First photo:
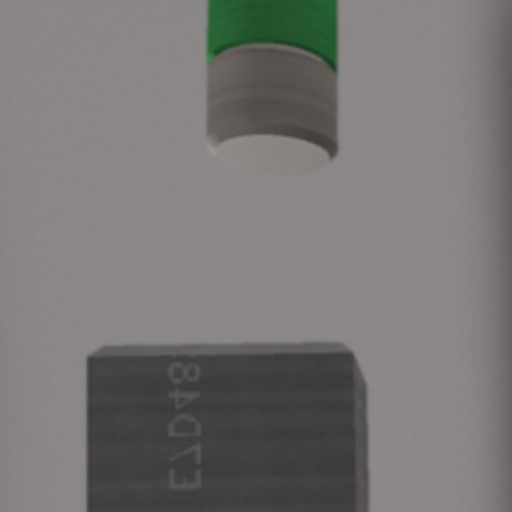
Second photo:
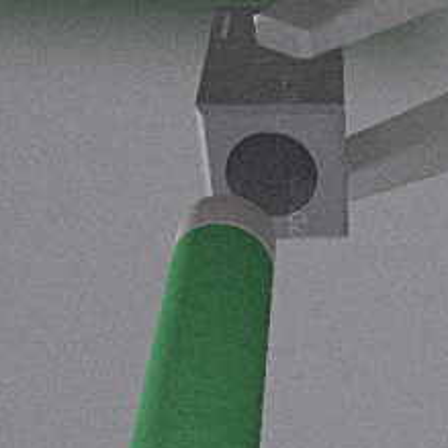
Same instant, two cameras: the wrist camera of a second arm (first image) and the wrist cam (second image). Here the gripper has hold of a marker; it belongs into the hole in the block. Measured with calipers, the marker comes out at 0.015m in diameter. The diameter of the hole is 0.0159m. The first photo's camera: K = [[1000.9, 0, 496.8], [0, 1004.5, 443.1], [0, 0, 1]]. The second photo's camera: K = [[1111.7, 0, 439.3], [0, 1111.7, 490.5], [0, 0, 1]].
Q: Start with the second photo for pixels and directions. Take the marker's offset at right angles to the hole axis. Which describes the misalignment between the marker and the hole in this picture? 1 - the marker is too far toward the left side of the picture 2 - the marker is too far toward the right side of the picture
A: 1

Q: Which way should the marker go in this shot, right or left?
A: It should go right.

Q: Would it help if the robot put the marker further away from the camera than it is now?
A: Yes

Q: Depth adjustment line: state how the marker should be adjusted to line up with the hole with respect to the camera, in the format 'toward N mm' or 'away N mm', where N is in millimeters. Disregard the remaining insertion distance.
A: away 0.9 mm
